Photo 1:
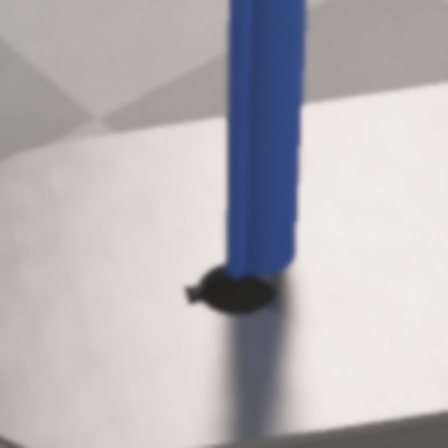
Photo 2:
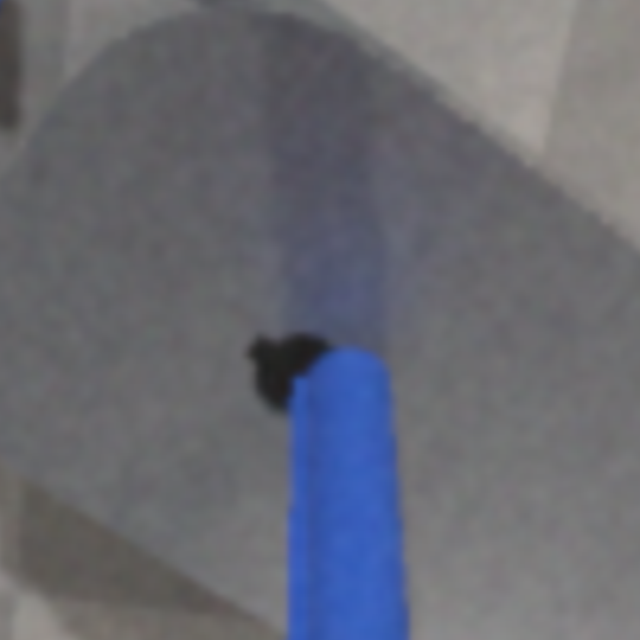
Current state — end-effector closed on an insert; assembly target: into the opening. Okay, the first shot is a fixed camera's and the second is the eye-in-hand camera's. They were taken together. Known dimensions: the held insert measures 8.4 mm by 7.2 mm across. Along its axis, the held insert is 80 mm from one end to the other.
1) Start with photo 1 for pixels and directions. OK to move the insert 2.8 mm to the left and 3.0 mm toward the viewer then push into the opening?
No. Swing the insert's tail end 3 degrees to the left, pivoting on its tip. Turn it 35 degrees clockwise, as seen from its tail end. Then make that move, and slide it straight in.
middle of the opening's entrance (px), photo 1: (236,288)
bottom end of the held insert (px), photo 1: (262,251)
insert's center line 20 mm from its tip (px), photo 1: (266,97)
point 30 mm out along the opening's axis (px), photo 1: (227,48)
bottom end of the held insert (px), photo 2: (349,386)
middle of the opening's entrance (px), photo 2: (301,378)
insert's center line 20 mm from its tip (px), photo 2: (352,499)
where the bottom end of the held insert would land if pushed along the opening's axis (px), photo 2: (349,376)
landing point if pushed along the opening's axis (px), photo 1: (263,267)
